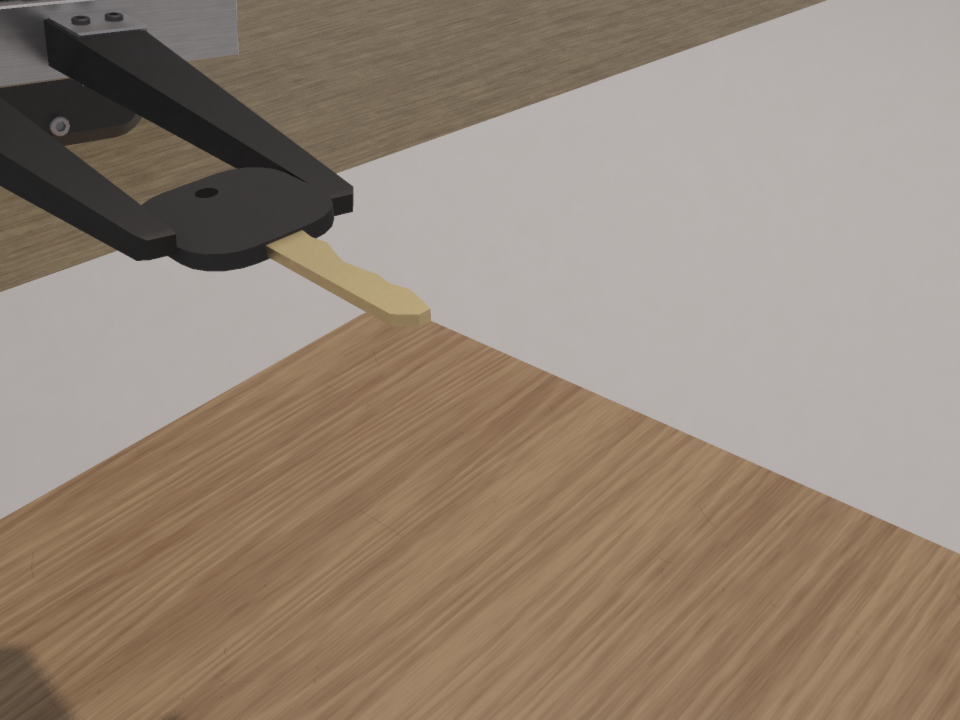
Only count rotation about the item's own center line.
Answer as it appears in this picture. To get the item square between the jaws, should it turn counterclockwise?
No
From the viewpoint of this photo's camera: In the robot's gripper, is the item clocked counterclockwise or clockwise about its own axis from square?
Counterclockwise
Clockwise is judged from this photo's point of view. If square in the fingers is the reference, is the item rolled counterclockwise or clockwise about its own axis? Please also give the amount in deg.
7 degrees counterclockwise
